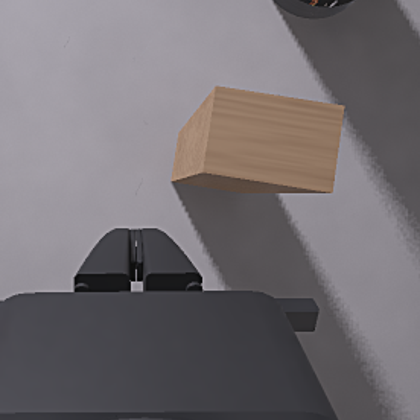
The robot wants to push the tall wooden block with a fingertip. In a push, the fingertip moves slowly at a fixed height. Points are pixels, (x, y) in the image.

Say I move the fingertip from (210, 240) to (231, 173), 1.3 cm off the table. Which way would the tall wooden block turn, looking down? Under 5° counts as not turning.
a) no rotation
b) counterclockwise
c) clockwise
b
